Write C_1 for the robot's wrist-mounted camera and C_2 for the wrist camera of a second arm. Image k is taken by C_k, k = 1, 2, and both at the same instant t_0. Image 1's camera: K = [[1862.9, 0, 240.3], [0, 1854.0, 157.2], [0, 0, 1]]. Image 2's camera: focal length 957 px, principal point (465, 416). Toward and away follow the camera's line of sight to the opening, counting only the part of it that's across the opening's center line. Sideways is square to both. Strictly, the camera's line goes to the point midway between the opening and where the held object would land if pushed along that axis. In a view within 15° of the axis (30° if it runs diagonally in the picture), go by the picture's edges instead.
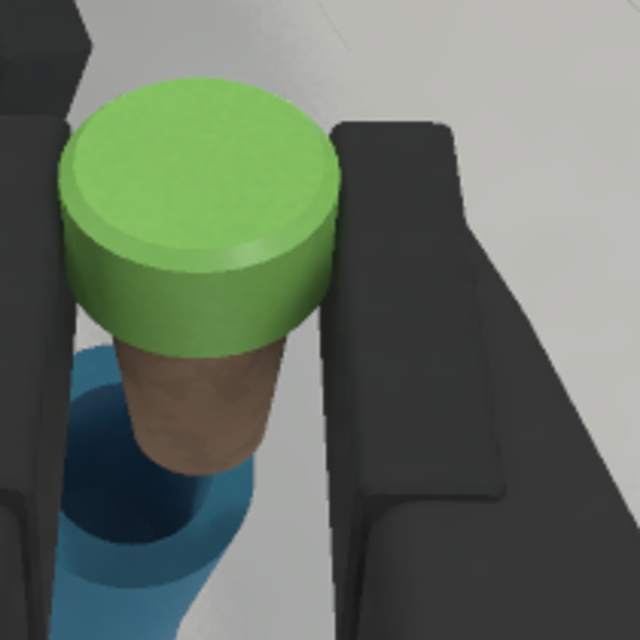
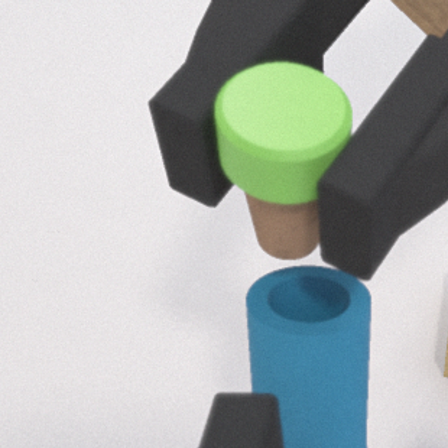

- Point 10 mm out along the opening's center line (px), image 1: (148, 415)
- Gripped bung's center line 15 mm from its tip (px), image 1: (199, 283)
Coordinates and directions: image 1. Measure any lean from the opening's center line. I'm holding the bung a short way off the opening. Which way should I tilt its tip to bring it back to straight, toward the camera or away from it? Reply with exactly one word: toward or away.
away
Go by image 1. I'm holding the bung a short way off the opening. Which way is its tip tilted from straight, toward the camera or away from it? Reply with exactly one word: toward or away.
toward
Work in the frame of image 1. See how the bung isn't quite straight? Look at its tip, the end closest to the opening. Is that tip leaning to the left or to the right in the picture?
Right
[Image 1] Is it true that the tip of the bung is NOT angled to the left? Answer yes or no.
yes
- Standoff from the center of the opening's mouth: 10 mm
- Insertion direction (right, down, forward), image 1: [-0.20, 0.48, 0.85]
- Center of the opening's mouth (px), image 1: (129, 462)
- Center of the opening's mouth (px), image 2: (309, 298)
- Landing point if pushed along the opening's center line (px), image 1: (176, 469)
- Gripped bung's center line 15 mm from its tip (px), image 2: (286, 167)
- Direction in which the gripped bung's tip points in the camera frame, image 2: [-0.14, 0.48, 0.86]
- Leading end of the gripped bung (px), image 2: (288, 235)
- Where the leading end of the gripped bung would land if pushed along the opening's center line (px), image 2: (290, 291)
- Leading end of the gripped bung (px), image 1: (199, 421)
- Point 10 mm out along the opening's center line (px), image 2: (308, 245)
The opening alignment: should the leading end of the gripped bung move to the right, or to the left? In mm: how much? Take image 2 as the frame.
Right, 3 mm
